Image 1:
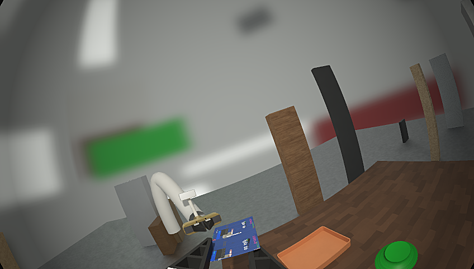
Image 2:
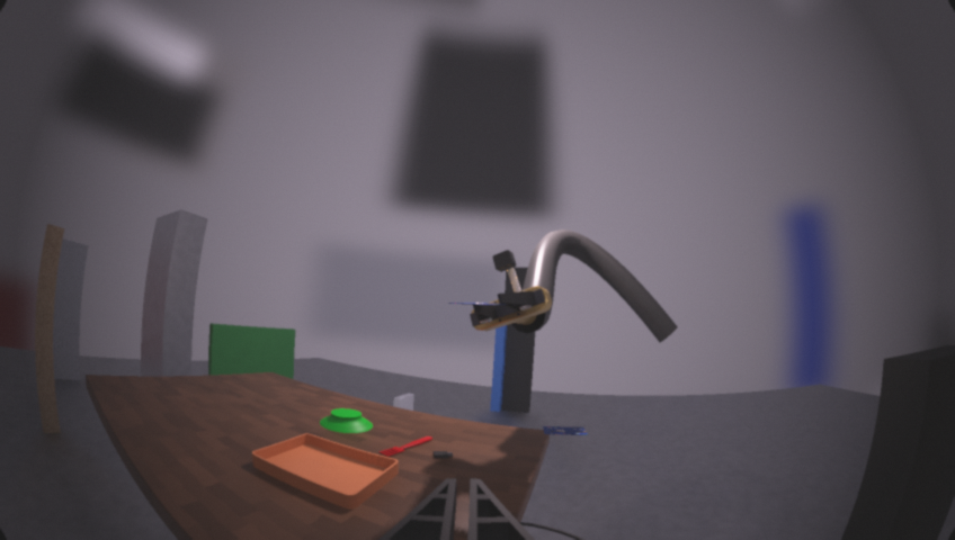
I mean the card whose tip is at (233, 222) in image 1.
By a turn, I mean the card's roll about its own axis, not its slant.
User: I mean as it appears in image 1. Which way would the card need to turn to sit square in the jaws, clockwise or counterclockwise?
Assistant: Clockwise

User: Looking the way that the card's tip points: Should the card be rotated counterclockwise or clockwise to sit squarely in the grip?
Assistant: Clockwise
